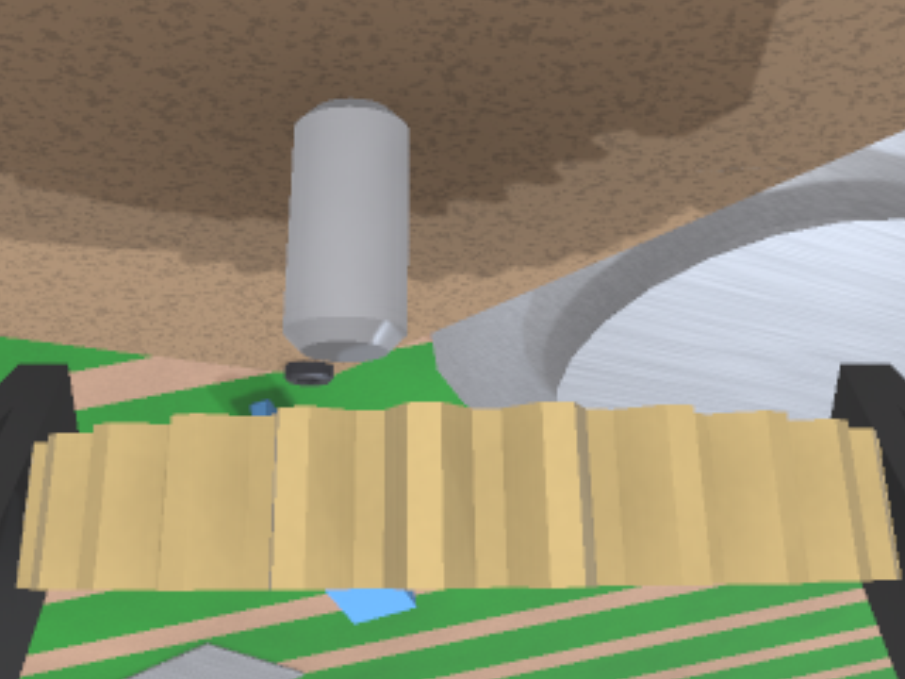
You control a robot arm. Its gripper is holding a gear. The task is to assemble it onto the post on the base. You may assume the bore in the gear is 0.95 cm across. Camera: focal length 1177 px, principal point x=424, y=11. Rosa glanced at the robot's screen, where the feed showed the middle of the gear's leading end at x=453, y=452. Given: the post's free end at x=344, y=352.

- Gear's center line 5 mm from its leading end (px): x=455, y=531
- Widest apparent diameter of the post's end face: 88 px
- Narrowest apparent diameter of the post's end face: 21 px
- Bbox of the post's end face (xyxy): [300, 341, 388, 362]
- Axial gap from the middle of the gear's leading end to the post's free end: 6 mm
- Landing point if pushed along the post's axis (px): x=452, y=366
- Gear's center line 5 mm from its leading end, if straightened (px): x=454, y=530

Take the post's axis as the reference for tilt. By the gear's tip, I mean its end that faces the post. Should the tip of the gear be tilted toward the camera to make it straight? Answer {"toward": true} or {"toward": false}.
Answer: {"toward": false}

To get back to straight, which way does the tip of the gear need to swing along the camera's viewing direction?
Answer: Away from the camera

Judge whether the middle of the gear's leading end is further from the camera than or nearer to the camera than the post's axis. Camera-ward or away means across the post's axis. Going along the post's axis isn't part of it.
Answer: Further

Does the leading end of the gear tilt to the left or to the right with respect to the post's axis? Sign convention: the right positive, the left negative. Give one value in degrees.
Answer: -1

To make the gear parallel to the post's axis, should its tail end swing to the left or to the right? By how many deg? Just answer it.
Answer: Left, 1°
